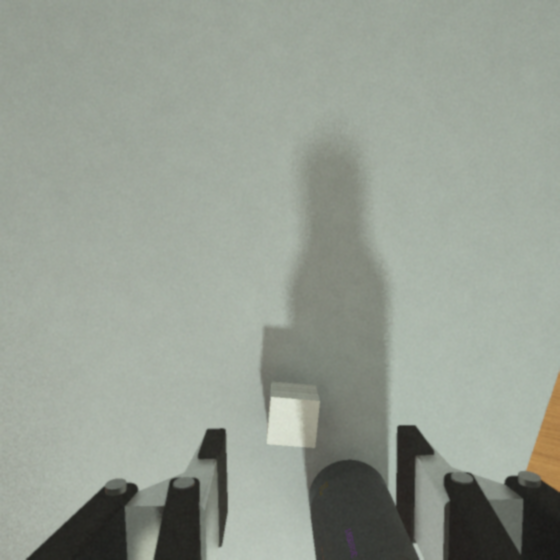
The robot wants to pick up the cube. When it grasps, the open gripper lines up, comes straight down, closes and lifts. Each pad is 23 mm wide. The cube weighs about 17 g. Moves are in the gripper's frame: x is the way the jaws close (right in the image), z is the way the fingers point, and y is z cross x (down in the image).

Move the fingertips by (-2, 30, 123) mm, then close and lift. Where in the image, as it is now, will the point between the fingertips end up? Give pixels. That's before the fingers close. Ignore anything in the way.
(290, 410)

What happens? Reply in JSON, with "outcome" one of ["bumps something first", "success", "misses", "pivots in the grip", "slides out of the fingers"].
{"outcome": "success"}

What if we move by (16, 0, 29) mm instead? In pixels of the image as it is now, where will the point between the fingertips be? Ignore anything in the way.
(350, 427)

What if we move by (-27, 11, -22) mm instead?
(212, 557)
